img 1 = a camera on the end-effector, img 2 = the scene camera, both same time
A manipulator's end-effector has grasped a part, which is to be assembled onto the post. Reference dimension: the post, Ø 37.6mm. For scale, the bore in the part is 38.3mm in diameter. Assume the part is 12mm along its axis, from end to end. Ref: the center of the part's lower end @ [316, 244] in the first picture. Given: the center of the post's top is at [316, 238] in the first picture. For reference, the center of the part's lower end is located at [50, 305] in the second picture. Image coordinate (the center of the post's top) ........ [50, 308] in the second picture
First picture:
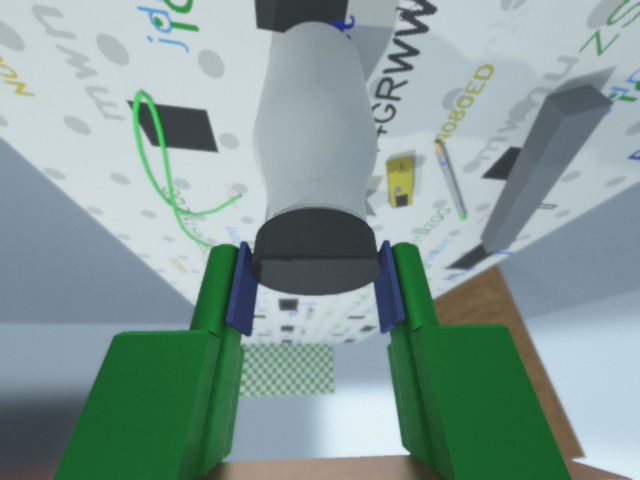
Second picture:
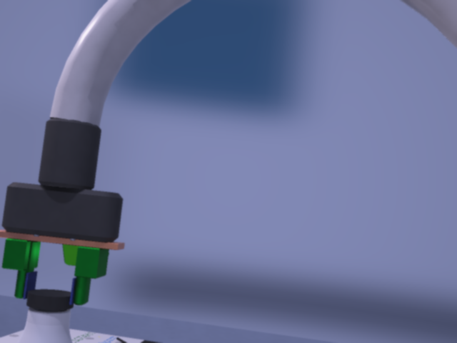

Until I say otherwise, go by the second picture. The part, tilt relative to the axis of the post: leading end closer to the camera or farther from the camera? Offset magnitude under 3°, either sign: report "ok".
ok
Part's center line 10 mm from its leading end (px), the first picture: [316, 270]
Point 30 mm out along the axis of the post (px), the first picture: [317, 325]
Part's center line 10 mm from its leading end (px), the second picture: [51, 295]
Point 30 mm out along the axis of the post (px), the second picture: [54, 276]
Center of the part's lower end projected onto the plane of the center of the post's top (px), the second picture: [49, 308]
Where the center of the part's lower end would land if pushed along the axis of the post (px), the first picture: [315, 238]
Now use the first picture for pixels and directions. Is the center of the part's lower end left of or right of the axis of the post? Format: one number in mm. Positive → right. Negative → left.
0
